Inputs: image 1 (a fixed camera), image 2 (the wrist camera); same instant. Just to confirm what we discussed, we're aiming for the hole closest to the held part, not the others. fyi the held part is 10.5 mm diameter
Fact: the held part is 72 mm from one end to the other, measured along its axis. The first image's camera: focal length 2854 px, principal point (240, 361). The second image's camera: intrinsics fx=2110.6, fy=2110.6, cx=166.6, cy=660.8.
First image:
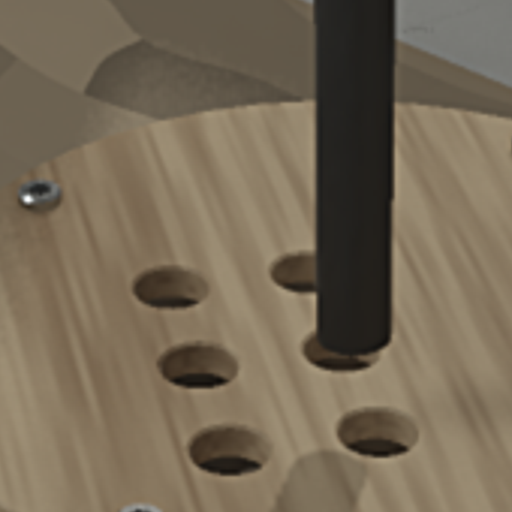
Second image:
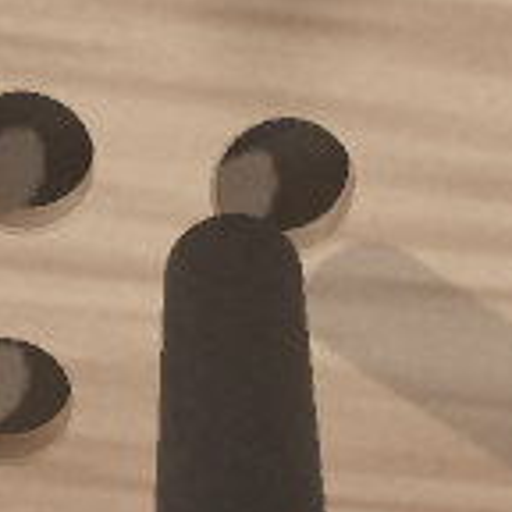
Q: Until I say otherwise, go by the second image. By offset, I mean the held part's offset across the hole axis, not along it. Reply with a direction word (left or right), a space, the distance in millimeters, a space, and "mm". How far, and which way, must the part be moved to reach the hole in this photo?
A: right 5 mm
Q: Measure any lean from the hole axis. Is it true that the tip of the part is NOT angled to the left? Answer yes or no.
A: yes
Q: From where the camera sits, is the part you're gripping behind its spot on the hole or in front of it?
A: Behind
